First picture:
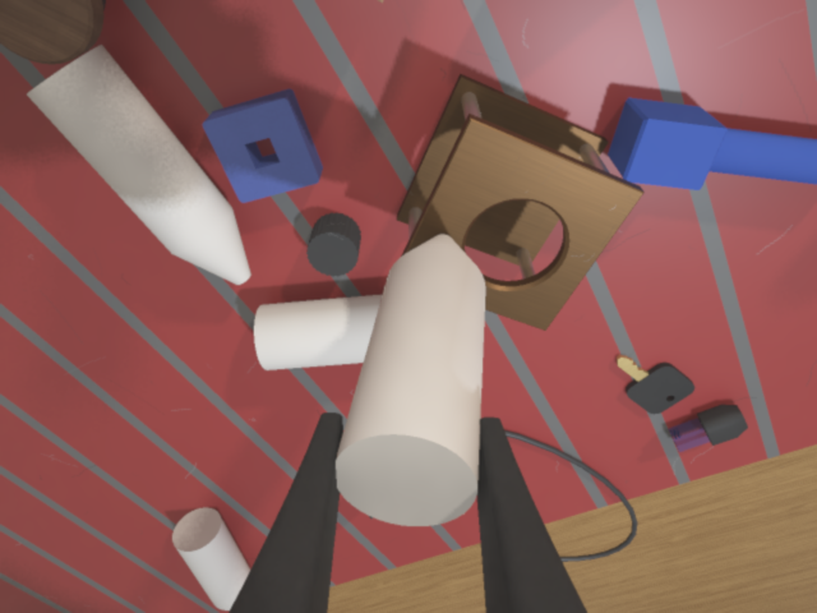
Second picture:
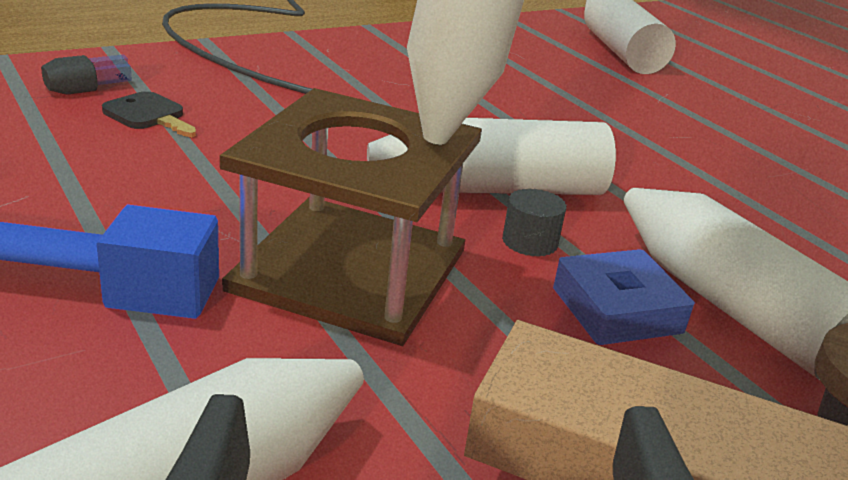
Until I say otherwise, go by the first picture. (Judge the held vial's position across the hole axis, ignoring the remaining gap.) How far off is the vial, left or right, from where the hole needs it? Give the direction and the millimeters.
21.6 mm left

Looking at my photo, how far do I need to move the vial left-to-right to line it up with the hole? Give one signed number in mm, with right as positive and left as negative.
+21.6 mm

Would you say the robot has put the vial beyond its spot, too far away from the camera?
No

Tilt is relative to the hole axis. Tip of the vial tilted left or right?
Right
